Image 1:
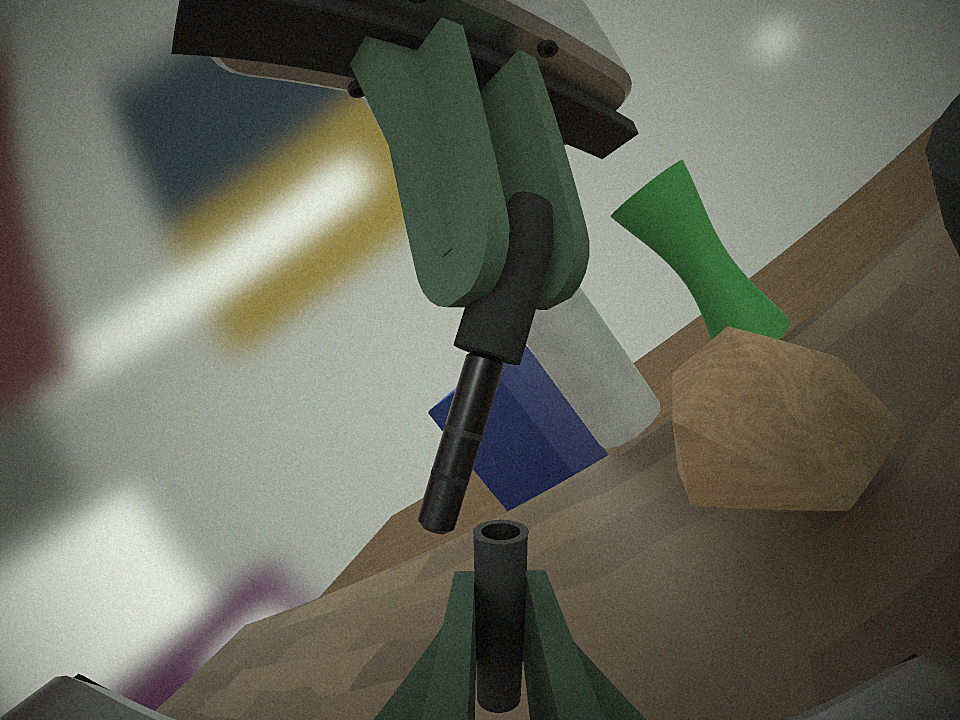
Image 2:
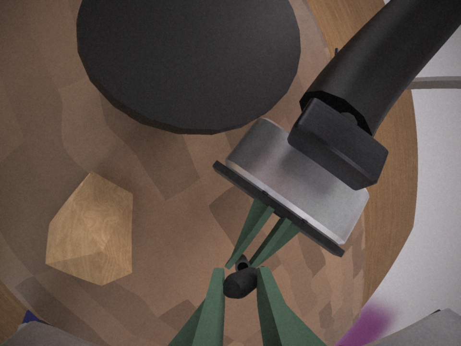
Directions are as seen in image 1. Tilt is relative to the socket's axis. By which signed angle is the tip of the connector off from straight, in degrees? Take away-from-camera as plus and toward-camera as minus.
-9°
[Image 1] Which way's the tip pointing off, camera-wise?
Toward the camera.
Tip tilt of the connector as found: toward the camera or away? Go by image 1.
As found, the tip is tilted 9° toward the camera.
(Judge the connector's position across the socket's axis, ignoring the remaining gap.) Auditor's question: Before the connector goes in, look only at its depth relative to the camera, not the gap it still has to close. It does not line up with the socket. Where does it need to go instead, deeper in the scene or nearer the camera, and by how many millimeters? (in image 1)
Deeper in the scene, 5 mm
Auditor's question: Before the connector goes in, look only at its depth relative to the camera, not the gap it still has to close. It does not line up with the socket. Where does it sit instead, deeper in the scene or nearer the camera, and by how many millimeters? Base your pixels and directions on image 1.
Nearer the camera, 5 mm
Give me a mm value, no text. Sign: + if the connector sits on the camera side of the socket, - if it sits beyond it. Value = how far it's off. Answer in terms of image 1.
5
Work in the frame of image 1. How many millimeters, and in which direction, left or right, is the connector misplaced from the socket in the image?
11 mm, left
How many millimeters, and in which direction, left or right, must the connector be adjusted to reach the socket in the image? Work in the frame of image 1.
11 mm, right
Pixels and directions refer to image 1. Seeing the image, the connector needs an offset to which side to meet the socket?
The right
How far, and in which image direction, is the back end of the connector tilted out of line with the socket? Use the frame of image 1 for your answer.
18° to the right
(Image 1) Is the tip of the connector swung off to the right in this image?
No.
